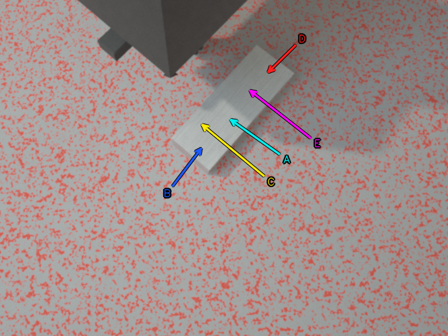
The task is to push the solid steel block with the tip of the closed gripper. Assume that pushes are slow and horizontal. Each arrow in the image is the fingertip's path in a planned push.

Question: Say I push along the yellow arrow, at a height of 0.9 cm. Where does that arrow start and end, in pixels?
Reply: From [263, 175] to [202, 125]

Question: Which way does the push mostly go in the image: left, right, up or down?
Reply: left

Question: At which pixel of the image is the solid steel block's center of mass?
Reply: [232, 109]

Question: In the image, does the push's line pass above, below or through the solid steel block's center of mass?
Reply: Below it

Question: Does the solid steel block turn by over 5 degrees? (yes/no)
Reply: yes
